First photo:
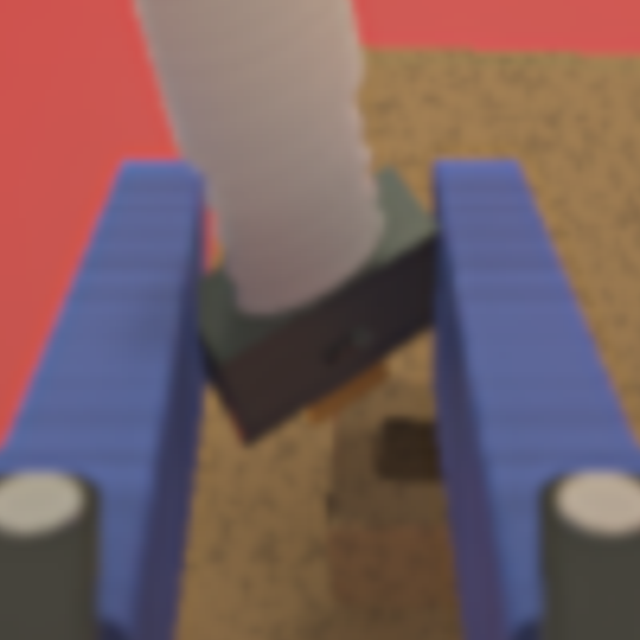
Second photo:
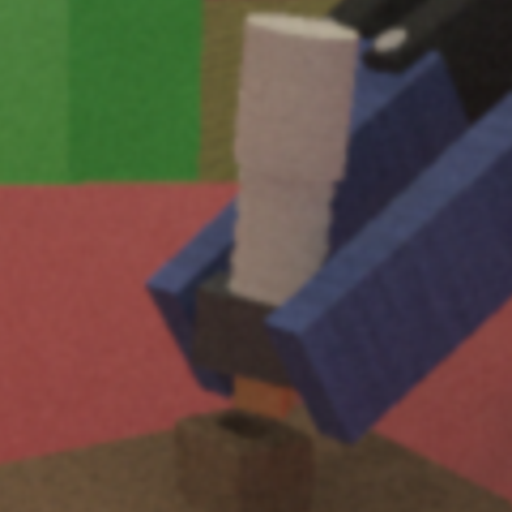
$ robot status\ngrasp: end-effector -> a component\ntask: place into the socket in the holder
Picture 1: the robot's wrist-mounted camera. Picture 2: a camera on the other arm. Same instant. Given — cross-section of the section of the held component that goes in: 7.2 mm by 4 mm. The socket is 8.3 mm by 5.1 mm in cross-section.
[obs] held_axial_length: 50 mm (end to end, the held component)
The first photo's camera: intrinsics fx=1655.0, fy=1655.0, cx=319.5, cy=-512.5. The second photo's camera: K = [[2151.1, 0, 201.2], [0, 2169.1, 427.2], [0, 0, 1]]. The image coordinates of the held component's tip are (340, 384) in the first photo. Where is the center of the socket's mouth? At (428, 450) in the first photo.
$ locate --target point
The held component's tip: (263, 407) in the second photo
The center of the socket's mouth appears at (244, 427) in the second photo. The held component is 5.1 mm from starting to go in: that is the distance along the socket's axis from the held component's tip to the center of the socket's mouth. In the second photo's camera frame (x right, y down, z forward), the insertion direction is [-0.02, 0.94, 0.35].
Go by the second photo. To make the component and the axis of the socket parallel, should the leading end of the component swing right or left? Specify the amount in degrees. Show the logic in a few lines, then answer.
Leading end at (263, 407)
30 mm back along its center line: (286, 184)
If it were straight, that would be at (270, 177)
The difference has a component of 15.4 px right
At about 8.12 px/mm, that's 15.4 / 8.12 = 1.9 mm
Its top leans asin(1.9 / 30) = 4° that way, so its leading end points left
Answer: right, 4°
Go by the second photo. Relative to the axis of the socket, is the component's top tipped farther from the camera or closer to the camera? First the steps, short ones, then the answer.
If it were straight, the component would be seen about 70° from end-on
It's seen about 66° from end-on
Its top leans 70 - 66 = 4° closer to the camera, so its leading end points farther from the camera
Answer: closer
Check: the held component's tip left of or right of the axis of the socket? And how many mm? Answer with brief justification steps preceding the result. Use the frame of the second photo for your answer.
Leading end at (263, 407), socket at (244, 427)
Gap along the axis ≈ 5.1 mm
Pushed straight in, it lands at (262, 445)
Its miss has a component of 18.2 px right
Scale that way ≈ 7.65 px/mm
Offset = 18.2 / 7.65 = 2.4 mm
Answer: right, 2.4 mm
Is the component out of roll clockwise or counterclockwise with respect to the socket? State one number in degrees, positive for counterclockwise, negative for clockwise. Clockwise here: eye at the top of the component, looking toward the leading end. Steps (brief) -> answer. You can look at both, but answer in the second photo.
Across its leading end, its midline runs from (237, 401) to (289, 414)
Matched to the socket, that would run from (247, 396) to (279, 419)
So it's rolled about 34° counterclockwise
Answer: 34
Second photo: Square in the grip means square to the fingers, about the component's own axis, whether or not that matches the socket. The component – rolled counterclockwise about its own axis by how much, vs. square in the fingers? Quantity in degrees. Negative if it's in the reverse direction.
30
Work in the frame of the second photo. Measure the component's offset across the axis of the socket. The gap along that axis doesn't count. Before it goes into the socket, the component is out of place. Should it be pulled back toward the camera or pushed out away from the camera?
Pushed out
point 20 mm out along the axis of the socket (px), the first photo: (423, 289)
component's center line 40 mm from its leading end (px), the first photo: (251, 23)
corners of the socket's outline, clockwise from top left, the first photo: (376, 415), (481, 421), (481, 486), (373, 480)
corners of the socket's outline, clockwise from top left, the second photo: (211, 420), (242, 414), (277, 433), (245, 440)
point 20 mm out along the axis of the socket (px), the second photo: (248, 280)
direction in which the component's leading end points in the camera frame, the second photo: [-0.08, 0.90, 0.42]
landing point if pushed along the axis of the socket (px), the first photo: (342, 422)
